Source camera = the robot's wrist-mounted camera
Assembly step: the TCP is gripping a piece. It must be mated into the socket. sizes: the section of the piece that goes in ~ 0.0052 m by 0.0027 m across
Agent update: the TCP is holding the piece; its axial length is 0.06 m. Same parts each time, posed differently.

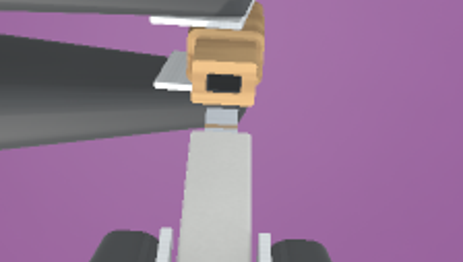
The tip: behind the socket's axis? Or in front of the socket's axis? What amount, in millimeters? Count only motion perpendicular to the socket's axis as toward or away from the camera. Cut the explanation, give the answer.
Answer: 0.0 mm

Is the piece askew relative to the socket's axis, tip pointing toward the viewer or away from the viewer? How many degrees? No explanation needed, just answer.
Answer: 0.0 degrees

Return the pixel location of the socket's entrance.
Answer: (223,83)

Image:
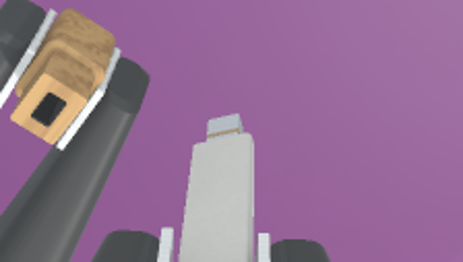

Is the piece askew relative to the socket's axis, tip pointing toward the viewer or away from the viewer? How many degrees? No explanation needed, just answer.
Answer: Away, 1.1 degrees

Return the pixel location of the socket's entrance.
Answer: (48,109)

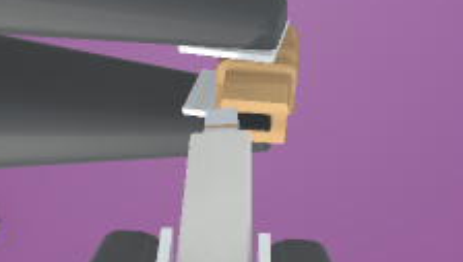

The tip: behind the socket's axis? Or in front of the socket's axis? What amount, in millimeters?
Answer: In front, 3.2 mm

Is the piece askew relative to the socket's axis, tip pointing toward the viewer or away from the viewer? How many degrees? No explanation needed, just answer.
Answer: Away, 6.0 degrees

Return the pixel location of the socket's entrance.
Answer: (253,121)

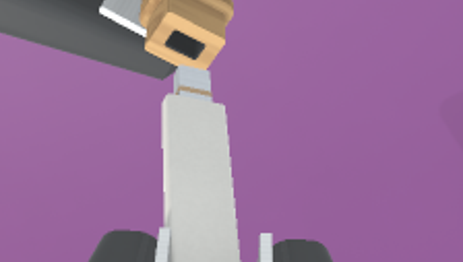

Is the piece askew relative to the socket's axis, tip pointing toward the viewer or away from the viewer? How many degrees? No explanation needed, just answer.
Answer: Toward, 7.3 degrees

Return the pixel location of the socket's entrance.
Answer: (185,45)

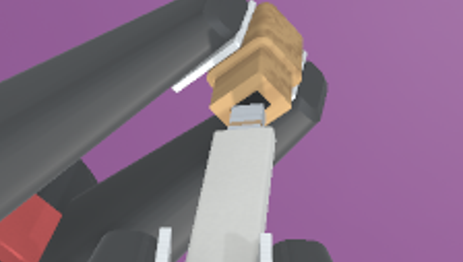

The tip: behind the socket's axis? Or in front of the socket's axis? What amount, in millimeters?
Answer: 0.0 mm

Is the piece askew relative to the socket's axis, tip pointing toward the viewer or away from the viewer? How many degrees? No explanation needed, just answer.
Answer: Away, 0.2 degrees

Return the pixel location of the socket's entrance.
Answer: (250,107)

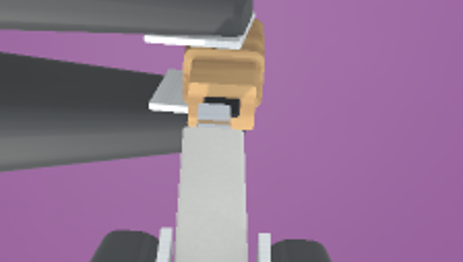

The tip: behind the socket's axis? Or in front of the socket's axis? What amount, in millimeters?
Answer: In front, 0.4 mm

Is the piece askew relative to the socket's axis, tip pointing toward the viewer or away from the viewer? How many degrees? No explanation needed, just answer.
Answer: Toward, 1.3 degrees

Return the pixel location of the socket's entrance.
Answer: (221,106)

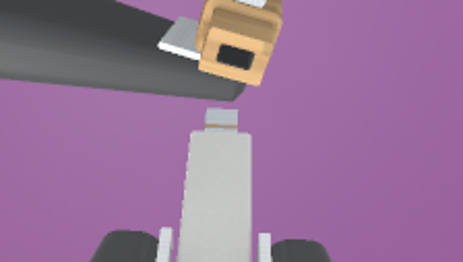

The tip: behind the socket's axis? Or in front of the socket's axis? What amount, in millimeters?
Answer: Behind, 5.8 mm

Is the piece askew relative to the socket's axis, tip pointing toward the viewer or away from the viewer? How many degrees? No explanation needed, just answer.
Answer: Toward, 0.6 degrees

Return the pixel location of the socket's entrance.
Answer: (235,57)

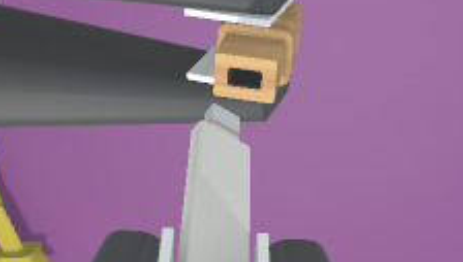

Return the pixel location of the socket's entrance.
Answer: (244,78)
